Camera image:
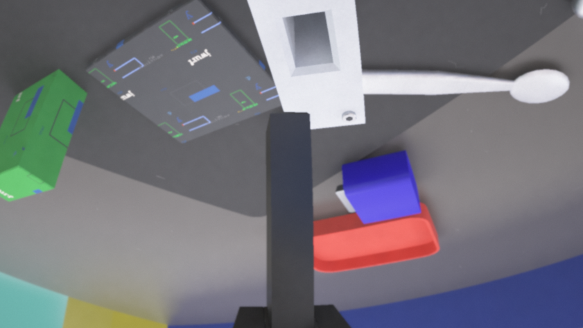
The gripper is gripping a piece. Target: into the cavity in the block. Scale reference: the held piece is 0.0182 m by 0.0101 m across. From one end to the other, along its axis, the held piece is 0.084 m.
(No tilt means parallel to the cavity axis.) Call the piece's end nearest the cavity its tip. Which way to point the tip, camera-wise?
Away from the camera.
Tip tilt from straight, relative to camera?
20° toward the camera.
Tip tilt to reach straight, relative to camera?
20° away from the camera.
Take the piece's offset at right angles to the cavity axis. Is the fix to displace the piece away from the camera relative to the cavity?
No
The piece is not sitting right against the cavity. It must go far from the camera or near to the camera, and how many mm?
Near to the camera, by 10.0 mm.
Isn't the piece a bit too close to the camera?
No
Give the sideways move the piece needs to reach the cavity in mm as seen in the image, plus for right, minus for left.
+7.1 mm
